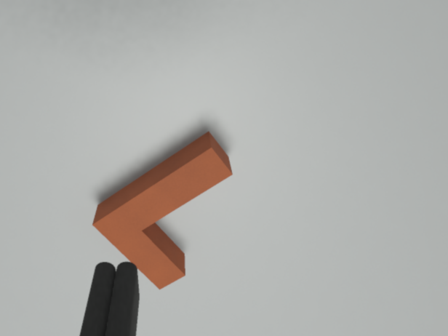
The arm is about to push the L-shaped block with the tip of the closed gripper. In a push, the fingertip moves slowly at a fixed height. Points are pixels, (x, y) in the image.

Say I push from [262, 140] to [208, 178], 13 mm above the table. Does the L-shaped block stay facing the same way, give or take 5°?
Yes
